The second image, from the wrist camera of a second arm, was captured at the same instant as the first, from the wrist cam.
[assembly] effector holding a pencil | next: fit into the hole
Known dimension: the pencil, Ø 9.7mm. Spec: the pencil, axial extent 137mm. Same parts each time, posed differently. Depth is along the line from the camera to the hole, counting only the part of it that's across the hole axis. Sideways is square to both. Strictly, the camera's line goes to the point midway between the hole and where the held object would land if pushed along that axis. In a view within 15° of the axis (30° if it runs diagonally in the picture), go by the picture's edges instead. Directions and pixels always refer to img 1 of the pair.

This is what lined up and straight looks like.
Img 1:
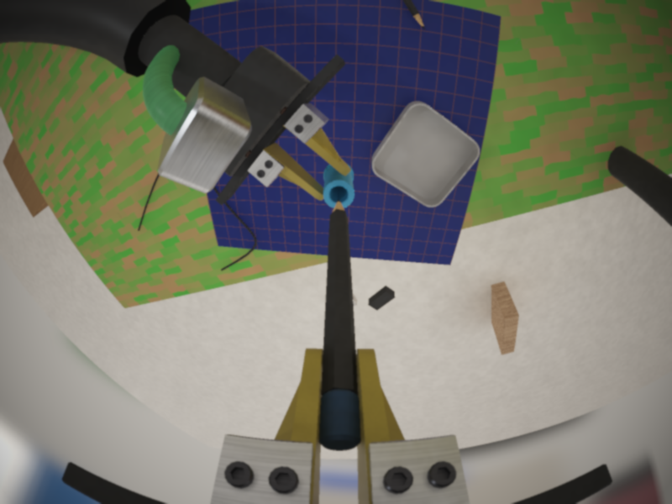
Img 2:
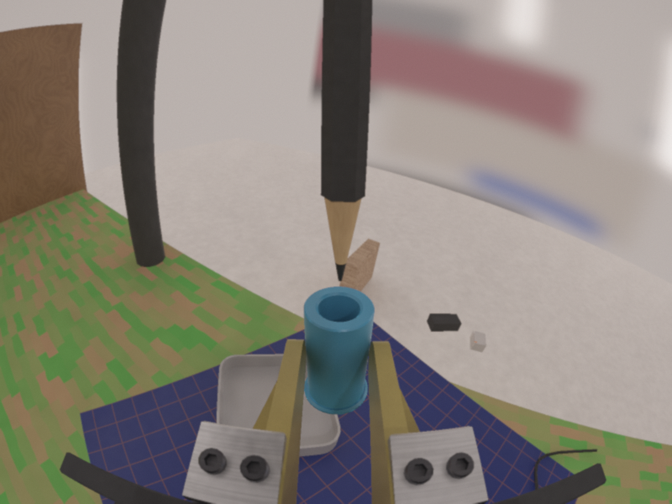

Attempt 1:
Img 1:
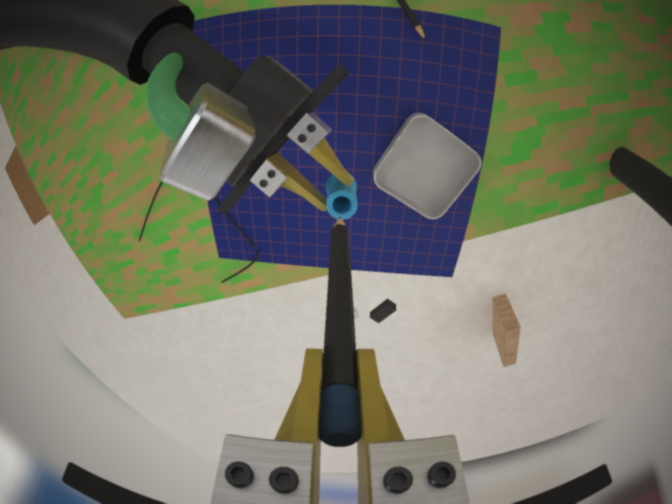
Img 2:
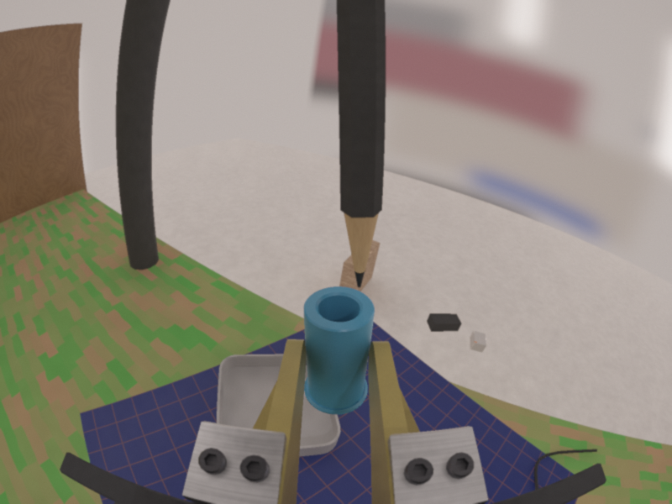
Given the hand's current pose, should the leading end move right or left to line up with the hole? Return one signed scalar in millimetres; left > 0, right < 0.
-1.3
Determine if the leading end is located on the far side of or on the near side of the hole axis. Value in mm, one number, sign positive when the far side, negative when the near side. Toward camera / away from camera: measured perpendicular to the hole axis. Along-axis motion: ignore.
6.0
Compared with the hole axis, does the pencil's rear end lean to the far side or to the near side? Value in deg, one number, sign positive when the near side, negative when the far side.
3
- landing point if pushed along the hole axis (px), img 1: (339, 214)

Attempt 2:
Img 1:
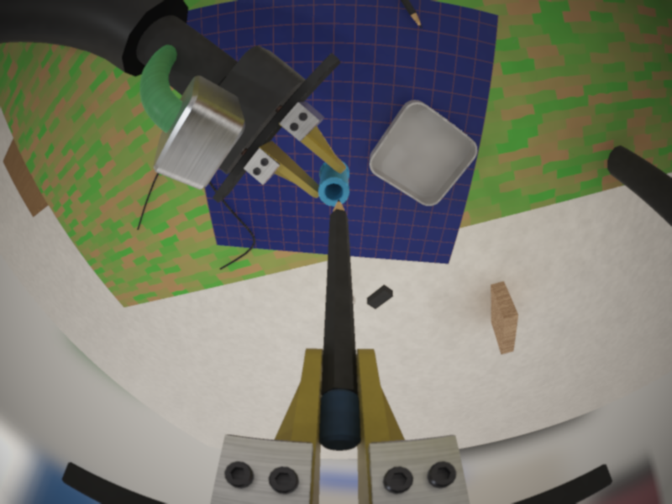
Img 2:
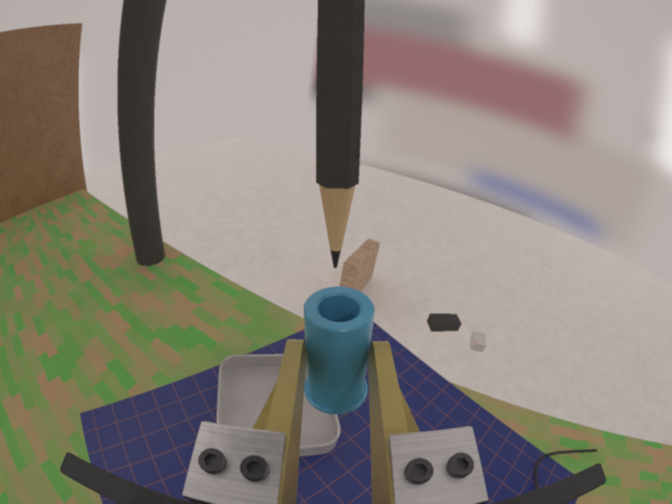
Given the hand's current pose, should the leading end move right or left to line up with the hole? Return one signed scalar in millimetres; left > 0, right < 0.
3.0
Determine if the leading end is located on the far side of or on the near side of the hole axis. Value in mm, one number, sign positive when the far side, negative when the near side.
1.0
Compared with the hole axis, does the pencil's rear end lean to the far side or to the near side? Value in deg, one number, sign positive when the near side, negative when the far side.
0
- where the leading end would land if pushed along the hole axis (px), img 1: (338, 193)

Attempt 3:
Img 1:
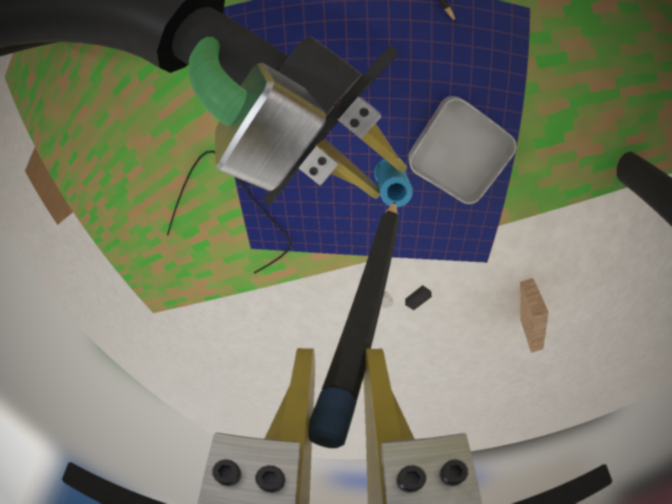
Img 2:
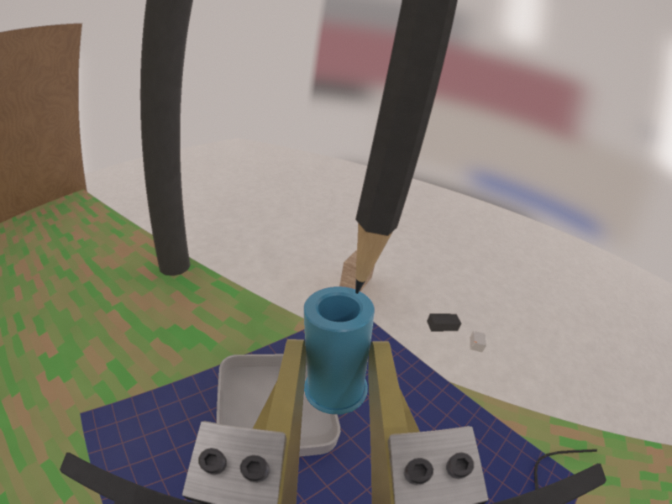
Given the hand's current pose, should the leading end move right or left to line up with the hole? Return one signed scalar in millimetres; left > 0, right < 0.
-2.9
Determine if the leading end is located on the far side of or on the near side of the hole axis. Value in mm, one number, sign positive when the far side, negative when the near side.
4.2
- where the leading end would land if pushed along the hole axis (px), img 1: (393, 200)

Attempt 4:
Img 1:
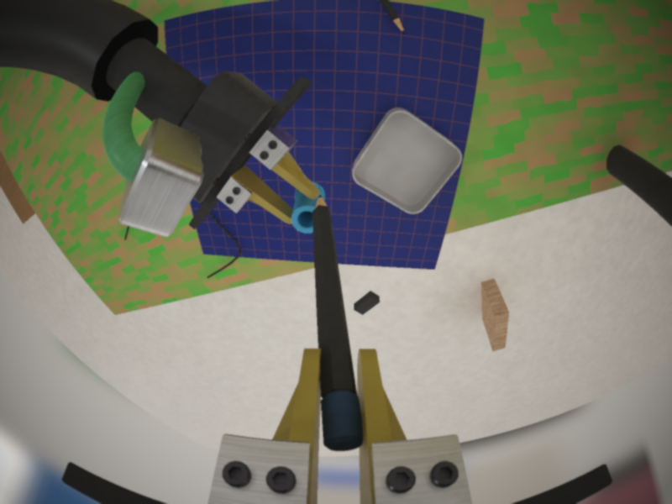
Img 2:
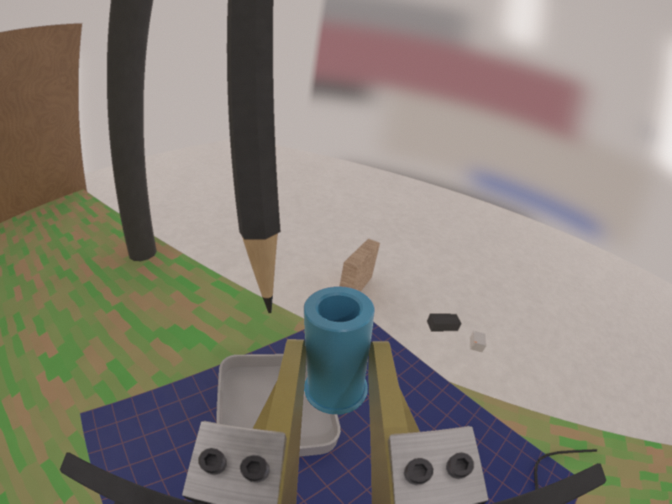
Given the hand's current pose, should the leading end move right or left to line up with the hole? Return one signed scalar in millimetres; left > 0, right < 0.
6.5
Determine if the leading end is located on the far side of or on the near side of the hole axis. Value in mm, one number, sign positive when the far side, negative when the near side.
-17.1
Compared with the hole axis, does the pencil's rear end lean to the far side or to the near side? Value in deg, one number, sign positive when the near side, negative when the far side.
-1
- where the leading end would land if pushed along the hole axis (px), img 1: (320, 195)

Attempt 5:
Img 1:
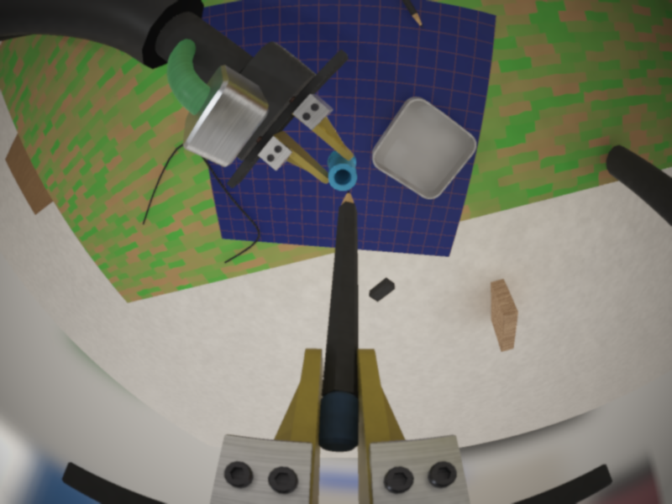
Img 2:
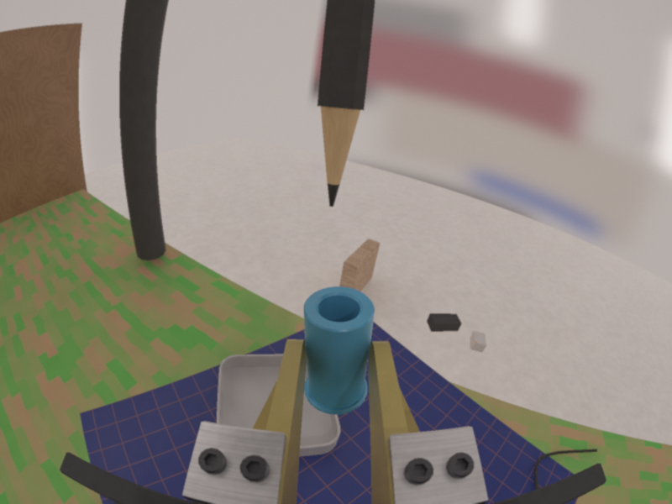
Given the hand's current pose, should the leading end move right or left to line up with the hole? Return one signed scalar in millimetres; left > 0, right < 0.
3.0
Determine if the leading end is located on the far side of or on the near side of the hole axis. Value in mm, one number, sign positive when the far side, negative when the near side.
-0.4
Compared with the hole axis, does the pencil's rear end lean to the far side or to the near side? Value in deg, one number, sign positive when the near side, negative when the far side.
-3
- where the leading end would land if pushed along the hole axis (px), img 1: (347, 176)
